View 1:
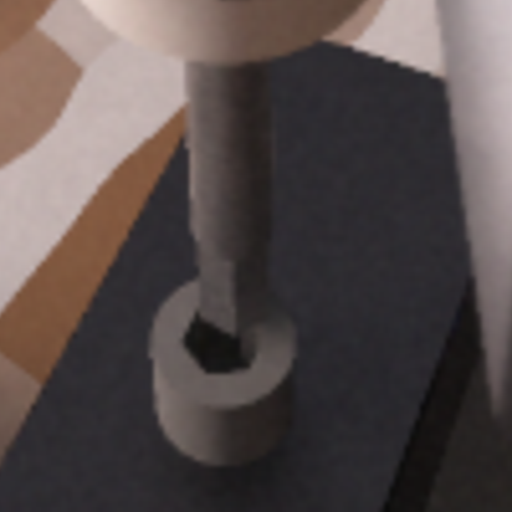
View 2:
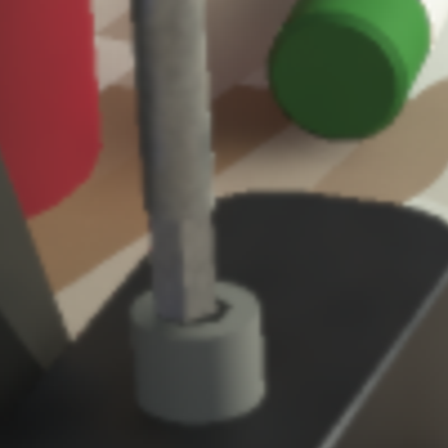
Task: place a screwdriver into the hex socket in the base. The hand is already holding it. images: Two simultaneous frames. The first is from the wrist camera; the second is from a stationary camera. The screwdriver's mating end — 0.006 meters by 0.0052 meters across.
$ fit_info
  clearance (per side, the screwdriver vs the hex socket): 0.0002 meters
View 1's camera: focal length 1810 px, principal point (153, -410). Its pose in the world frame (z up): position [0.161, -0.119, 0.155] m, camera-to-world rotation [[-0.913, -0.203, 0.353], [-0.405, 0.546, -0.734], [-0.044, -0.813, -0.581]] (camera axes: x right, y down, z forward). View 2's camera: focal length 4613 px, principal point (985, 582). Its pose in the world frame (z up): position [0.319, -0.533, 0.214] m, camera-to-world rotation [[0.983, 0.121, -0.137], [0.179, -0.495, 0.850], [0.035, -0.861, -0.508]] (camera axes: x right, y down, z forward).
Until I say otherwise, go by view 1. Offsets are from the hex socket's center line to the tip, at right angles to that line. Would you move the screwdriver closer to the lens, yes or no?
Yes
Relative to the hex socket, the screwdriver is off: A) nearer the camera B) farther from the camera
B
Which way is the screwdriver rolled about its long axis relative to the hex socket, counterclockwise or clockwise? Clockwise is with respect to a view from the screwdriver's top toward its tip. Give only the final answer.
counterclockwise
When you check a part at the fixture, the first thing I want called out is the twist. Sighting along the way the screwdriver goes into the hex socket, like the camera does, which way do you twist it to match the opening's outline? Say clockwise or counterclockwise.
clockwise
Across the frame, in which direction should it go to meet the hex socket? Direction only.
left
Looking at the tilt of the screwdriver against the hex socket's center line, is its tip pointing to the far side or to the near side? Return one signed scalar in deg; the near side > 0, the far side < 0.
0
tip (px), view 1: (235, 303)
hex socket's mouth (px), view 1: (223, 338)
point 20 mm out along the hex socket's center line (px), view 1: (217, 175)
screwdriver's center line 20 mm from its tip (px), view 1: (230, 139)
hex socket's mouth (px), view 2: (195, 309)
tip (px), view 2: (185, 309)
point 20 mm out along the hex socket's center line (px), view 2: (183, 99)
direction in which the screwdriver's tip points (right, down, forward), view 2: [-0.03, 0.86, 0.50]
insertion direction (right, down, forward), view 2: [-0.03, 0.86, 0.51]
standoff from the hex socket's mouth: 1 mm
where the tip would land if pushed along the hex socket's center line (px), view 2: (185, 321)
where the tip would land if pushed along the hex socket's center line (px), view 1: (235, 312)
